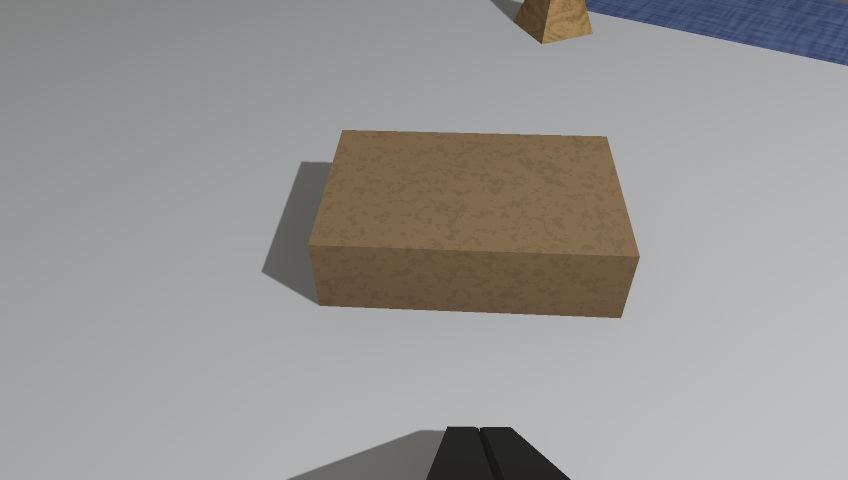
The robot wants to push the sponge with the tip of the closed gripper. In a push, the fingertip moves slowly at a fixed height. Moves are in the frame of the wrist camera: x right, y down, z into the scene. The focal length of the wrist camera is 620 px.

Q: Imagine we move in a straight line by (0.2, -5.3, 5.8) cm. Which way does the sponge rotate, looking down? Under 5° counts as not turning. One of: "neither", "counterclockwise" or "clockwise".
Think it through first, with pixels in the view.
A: The push goes from (478, 440) to (469, 236).
In the view, it goes mostly up.
The center of mass is at (470, 216). Projected to the push's height, it's at (469, 232).
The push's line passes through the center of mass.
Pushing up, through the center of mass, slides it with almost no turn.
Answer: neither
